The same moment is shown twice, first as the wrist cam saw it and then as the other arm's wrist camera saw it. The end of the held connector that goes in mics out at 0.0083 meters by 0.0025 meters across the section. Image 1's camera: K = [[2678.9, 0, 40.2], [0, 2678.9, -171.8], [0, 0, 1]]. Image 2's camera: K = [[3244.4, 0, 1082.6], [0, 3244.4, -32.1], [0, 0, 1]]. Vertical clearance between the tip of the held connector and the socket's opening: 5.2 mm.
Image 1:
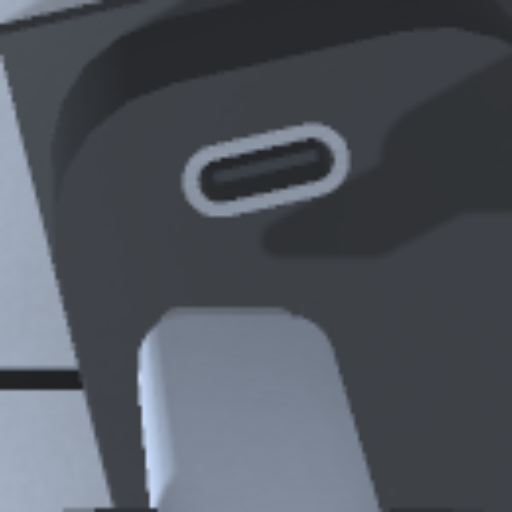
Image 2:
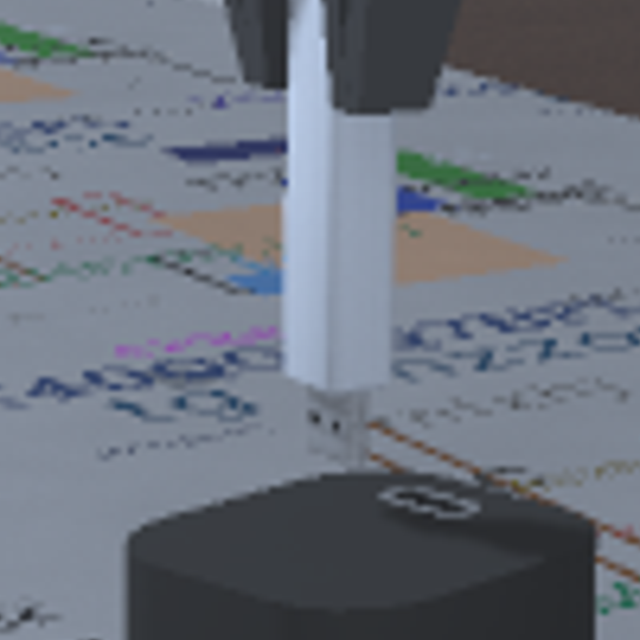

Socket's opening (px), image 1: (266, 170)
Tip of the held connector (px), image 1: (227, 325)
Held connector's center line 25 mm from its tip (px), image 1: (259, 495)
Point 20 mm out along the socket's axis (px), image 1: (296, 278)
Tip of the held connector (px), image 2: (336, 455)
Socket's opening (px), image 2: (430, 501)
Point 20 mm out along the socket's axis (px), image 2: (434, 289)
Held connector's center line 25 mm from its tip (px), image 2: (340, 184)
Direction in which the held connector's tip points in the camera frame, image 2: [-0.04, 0.99, 0.12]
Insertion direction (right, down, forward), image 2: [-0.04, 0.99, 0.13]
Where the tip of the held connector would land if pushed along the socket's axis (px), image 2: (336, 509)
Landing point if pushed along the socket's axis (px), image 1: (221, 296)
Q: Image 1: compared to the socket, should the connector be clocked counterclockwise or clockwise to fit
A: counterclockwise
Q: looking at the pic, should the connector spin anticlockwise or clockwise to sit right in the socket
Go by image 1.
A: anticlockwise
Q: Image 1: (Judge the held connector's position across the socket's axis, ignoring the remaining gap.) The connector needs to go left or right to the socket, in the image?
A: Right
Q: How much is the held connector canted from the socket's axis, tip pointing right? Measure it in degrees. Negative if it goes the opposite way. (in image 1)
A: 0
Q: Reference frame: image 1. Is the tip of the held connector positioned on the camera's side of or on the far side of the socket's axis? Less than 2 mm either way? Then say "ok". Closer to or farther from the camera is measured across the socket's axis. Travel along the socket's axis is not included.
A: Far side
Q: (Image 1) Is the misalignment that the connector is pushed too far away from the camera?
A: Yes
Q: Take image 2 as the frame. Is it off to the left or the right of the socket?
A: left
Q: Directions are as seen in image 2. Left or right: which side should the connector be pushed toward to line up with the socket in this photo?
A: right
